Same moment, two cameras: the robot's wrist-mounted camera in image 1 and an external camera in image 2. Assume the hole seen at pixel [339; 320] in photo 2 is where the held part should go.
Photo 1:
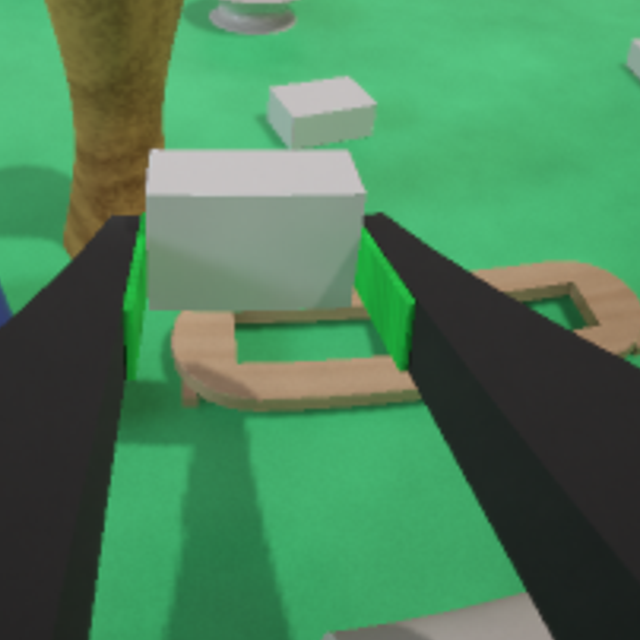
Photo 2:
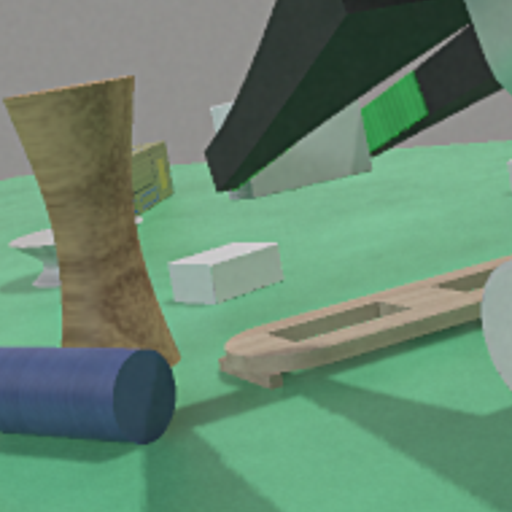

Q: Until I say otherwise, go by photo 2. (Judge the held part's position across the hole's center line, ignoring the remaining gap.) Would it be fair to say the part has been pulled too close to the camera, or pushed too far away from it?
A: pulled
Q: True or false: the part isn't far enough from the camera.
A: True
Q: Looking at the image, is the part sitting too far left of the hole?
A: Yes
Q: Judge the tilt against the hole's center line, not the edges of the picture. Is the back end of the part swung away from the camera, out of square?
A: Yes
